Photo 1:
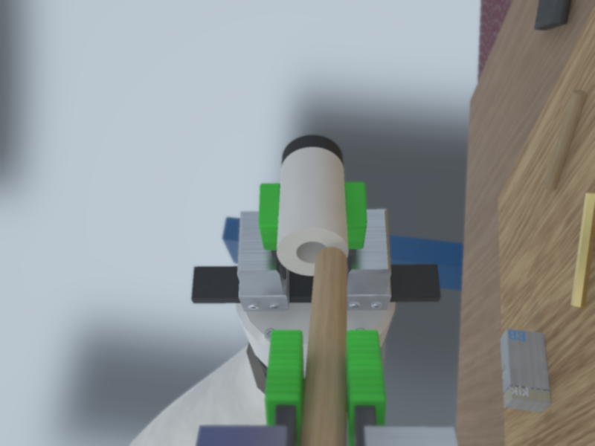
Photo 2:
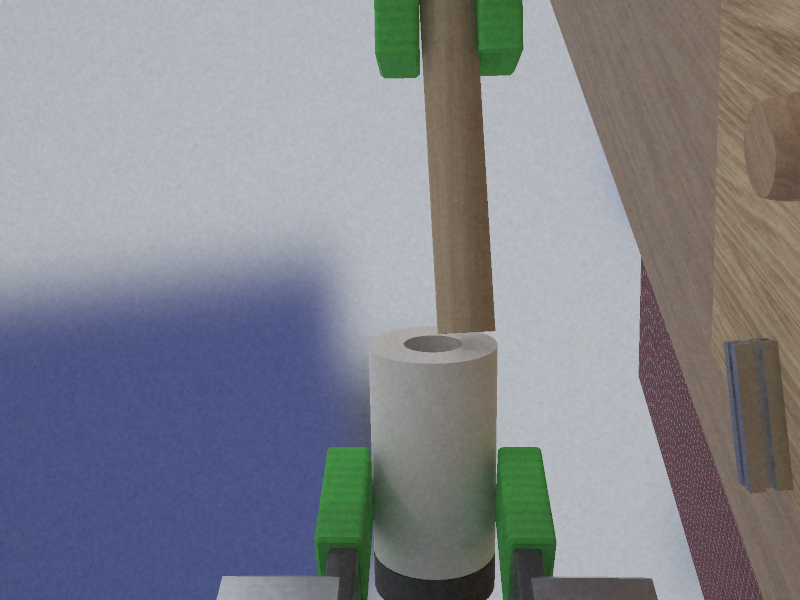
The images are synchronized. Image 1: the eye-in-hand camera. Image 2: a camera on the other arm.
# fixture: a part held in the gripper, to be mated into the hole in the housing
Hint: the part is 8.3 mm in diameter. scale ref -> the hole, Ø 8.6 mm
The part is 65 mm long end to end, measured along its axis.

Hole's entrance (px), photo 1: (312, 252)
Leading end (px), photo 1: (331, 260)
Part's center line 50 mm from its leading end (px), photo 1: (324, 400)
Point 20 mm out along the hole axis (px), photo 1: (312, 314)
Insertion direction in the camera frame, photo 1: [0.02, -0.71, 0.71]
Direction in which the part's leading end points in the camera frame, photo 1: [0.07, -0.48, 0.87]
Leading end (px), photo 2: (466, 332)
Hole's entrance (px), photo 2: (432, 343)
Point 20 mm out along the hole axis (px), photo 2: (431, 207)
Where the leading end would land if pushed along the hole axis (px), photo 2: (466, 345)
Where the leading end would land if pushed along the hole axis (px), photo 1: (330, 255)
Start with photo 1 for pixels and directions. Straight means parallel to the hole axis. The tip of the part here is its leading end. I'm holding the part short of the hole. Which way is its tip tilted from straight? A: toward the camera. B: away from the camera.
B
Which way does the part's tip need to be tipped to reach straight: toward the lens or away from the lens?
Toward the lens, by 16°.
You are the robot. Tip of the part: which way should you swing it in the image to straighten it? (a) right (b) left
b
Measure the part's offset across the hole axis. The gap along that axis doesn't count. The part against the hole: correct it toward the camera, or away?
toward the camera
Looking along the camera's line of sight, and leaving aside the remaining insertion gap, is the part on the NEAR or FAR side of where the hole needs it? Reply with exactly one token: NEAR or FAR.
FAR
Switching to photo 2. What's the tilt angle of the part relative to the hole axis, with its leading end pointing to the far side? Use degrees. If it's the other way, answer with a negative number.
-16
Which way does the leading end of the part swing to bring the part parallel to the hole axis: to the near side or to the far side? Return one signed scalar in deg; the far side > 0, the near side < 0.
16
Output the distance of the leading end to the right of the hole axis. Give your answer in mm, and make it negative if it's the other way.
4.9
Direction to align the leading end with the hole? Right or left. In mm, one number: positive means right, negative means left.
-4.9
